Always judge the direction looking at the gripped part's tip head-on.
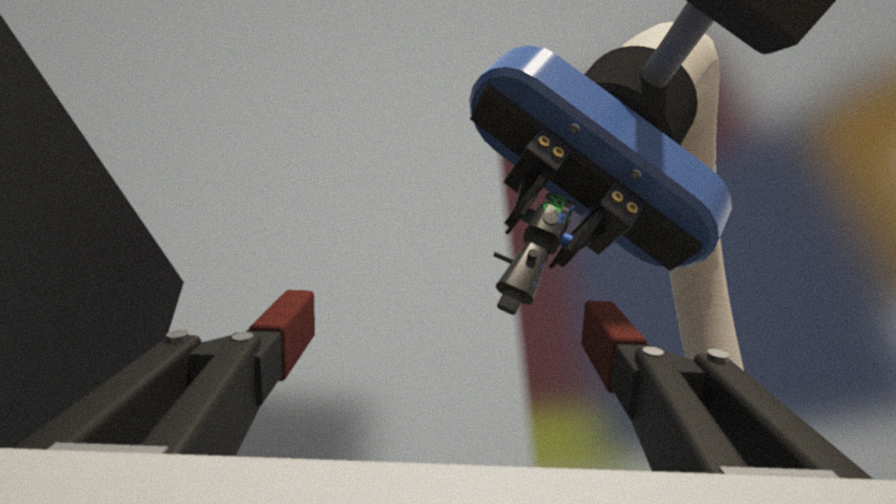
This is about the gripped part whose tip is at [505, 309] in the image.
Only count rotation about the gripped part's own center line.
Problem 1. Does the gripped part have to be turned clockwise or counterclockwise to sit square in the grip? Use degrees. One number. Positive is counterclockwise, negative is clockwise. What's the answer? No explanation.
-15.0
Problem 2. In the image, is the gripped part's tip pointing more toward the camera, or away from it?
toward
